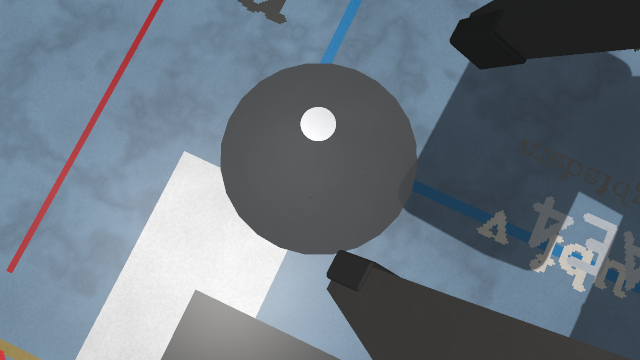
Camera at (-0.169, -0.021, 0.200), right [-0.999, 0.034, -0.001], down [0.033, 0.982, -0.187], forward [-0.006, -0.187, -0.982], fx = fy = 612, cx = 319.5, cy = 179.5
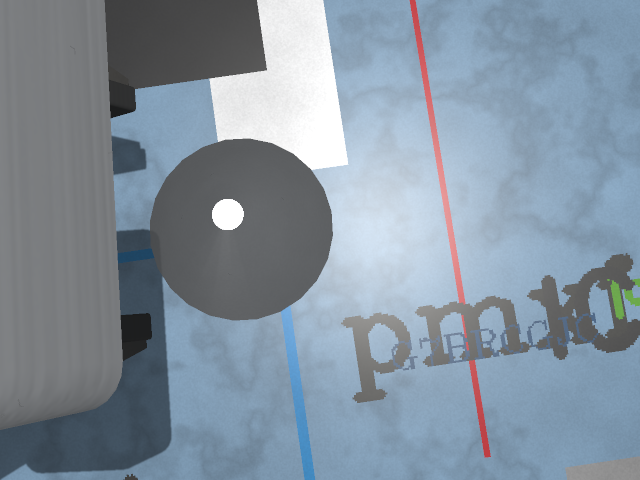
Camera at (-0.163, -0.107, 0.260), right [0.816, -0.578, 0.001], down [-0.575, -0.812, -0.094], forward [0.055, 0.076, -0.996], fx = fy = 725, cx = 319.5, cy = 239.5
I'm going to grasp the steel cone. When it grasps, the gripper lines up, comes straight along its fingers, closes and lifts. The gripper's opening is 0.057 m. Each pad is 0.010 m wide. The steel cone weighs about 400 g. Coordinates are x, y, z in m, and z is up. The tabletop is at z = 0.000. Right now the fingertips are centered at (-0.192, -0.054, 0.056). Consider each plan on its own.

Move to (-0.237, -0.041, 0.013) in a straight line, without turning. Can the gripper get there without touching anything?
Yes

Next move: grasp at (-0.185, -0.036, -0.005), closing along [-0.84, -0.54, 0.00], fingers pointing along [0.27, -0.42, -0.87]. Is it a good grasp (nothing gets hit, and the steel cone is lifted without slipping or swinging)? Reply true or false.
false

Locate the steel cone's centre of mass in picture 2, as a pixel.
(237, 224)
